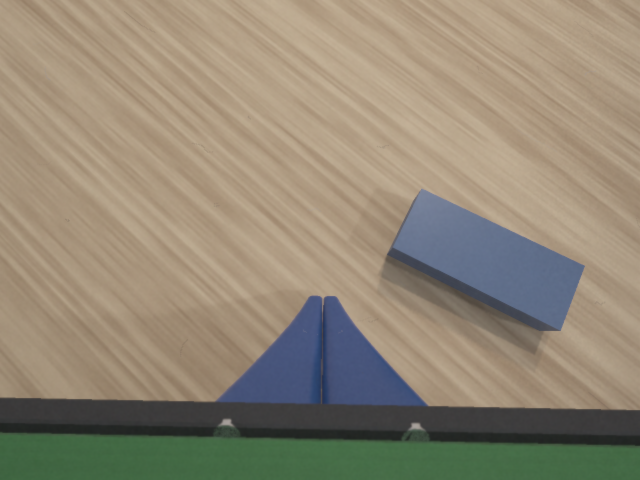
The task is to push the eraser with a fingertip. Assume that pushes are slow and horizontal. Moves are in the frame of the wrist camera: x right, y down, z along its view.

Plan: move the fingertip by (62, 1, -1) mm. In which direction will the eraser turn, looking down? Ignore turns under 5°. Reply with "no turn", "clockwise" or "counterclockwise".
counterclockwise
